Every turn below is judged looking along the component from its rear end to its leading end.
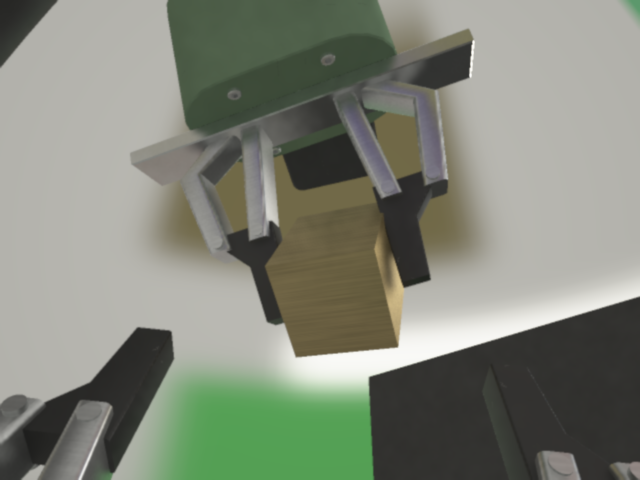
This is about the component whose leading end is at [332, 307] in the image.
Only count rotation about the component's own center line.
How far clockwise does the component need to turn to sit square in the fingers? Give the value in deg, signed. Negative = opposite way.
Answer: 4.6
